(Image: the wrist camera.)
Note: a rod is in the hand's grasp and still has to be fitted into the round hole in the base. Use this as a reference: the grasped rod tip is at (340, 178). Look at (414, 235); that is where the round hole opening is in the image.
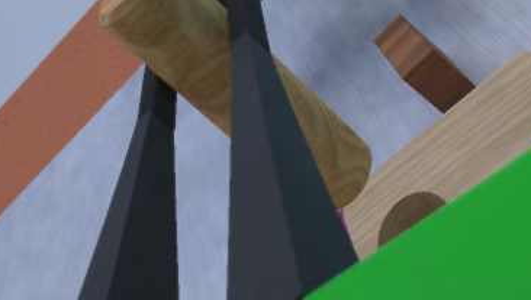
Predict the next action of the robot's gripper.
Tilt the rod's tail end 5 degrees down in the image, pivoting on its tip. Then guide it straight in.

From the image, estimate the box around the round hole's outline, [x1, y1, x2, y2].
[377, 191, 454, 283]

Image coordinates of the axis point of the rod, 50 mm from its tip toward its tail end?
(218, 65)

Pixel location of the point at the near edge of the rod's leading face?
(360, 192)

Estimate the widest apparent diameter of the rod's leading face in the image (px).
72 px

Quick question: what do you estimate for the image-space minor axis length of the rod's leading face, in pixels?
47 px

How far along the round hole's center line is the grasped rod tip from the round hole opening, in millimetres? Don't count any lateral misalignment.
31 mm

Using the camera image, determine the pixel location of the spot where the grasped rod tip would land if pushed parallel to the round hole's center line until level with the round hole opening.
(413, 232)

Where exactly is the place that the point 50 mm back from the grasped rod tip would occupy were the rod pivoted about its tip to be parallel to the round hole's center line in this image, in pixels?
(208, 78)

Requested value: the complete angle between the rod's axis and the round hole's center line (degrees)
5 degrees
